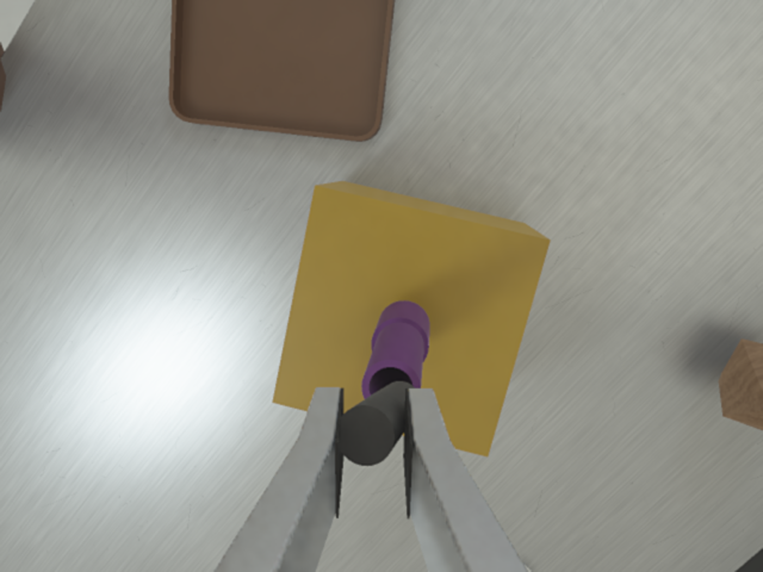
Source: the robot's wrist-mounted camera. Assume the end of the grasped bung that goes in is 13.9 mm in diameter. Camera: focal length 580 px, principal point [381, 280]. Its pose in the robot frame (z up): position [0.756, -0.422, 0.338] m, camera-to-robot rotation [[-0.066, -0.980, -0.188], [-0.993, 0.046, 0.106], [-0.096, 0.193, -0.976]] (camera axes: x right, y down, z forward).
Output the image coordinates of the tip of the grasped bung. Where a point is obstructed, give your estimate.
[400, 400]

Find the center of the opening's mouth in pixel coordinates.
[391, 388]

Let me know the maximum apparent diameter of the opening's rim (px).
44

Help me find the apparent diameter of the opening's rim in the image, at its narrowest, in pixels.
41

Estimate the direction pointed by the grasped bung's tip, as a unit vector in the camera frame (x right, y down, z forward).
[0.22, 0.02, 0.97]

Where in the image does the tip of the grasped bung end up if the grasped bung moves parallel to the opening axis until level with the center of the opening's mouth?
[402, 390]

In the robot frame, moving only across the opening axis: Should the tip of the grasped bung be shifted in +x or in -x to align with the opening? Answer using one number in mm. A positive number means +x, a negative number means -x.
1.1

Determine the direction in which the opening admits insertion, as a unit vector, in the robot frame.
[0.00, 0.00, -1.00]

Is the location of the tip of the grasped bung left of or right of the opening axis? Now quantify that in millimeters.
3.8 mm right

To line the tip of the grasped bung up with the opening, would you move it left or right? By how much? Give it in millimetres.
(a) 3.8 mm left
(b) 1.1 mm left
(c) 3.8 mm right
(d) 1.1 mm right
a

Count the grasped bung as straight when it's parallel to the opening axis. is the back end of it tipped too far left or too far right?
left

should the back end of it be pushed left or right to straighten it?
right

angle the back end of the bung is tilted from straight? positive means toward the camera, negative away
+11°

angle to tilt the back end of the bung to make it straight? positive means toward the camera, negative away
-11°

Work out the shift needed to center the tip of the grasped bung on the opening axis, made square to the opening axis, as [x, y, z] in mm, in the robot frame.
[1.1, 3.6, 0.0]

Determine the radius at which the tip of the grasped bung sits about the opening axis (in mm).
3.8
